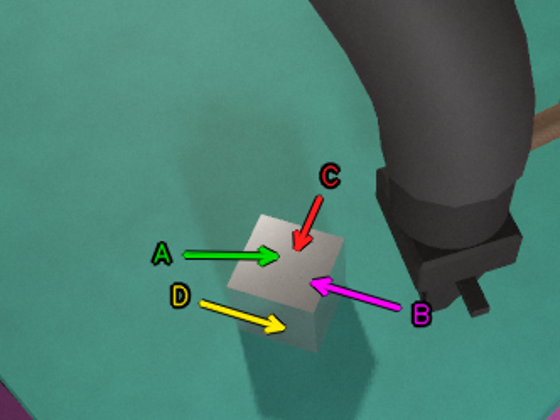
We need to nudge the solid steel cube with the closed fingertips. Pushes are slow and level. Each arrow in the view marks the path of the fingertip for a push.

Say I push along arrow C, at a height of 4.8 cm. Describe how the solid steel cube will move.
It slides along with almost no turn.
